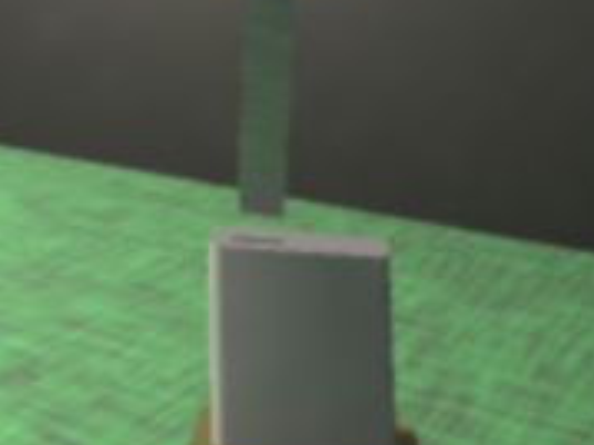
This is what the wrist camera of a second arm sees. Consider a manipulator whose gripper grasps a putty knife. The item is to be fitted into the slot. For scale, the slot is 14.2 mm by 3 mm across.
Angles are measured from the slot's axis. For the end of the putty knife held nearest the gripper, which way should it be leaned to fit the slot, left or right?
left
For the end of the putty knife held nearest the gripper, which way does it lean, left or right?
right
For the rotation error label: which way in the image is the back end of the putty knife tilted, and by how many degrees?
Right, 4°
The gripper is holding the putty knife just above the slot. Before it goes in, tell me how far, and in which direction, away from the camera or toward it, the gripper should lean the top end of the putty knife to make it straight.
6 degrees, away from the camera
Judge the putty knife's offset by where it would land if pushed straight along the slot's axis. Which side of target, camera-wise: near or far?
Far.
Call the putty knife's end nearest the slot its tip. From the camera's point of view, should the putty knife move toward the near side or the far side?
Toward the near side.
